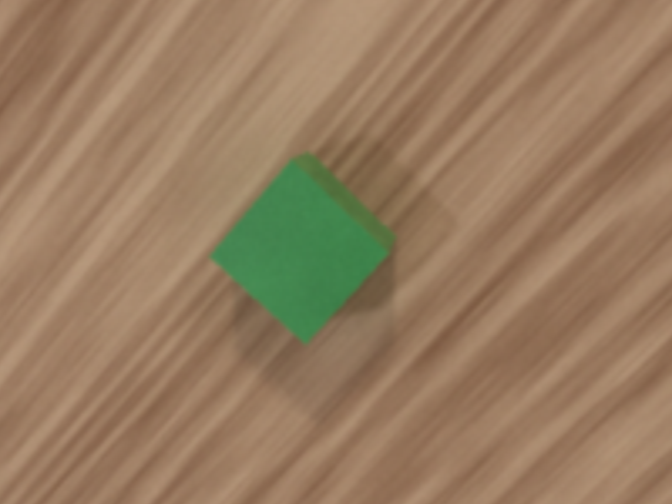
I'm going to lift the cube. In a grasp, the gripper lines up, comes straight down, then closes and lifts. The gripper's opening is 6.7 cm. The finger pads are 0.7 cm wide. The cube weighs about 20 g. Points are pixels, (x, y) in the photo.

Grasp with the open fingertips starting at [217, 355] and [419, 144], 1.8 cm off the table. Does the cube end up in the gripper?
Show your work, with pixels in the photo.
Way in: clear.
The fingers overlap it by 1.0 cm from their tips.
Width at the pads: 2.7 cm
Once gripped, the pads press on it head-on.
Weight: about 20 g
Center of mass: [307, 246], 0.2 cm horizontally from the middle of where it's gripped
The pads can hold that.
Answer: Yes
